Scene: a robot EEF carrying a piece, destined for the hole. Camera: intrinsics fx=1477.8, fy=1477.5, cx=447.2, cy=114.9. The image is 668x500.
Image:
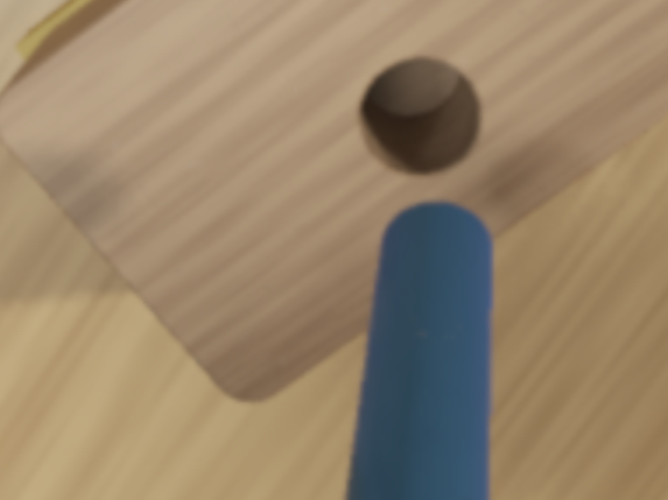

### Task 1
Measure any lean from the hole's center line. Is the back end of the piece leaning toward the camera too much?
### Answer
No
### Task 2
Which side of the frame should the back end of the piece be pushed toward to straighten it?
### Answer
Right
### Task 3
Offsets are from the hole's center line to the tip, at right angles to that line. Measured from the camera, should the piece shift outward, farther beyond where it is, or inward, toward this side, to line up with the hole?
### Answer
Inward
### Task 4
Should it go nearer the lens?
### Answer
Yes
